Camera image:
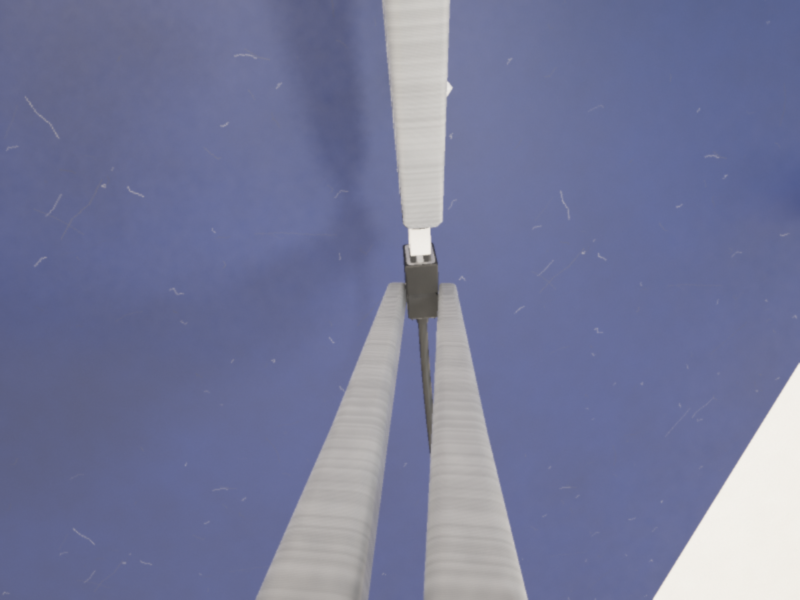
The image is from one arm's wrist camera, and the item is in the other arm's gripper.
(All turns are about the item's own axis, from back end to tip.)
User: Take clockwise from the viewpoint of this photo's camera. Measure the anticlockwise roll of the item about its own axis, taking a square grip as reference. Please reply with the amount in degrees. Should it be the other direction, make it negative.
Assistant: 0
